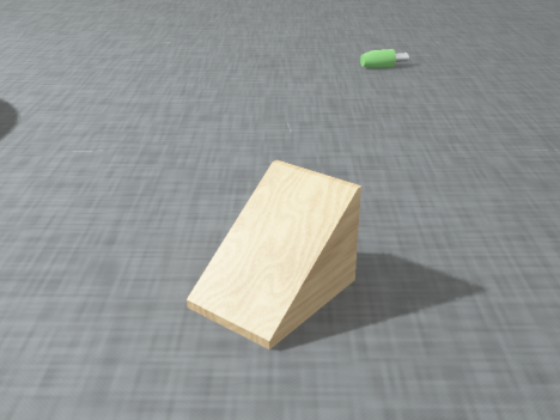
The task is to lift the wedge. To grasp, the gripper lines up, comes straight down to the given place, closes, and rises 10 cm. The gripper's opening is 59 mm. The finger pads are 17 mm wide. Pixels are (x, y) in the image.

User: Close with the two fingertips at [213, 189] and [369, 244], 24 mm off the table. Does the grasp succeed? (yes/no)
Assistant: yes
